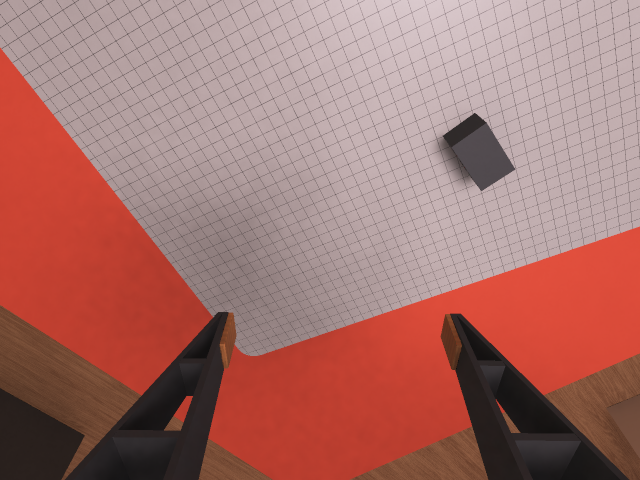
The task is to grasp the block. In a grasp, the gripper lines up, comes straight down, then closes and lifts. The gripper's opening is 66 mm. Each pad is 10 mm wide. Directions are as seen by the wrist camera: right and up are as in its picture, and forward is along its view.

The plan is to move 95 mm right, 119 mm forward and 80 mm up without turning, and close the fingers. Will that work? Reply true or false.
true

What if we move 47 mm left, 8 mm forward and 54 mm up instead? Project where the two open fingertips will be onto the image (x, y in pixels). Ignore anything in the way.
(101, 159) and (295, 160)

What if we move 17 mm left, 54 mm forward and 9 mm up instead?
(222, 280) and (369, 281)

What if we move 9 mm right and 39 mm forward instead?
(275, 303) and (435, 304)

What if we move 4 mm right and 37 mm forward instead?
(262, 305) and (425, 306)

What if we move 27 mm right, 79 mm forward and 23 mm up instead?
(320, 246) and (450, 247)

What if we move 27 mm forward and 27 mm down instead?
(249, 379) and (421, 380)

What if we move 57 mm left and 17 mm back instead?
(17, 336) and (254, 337)
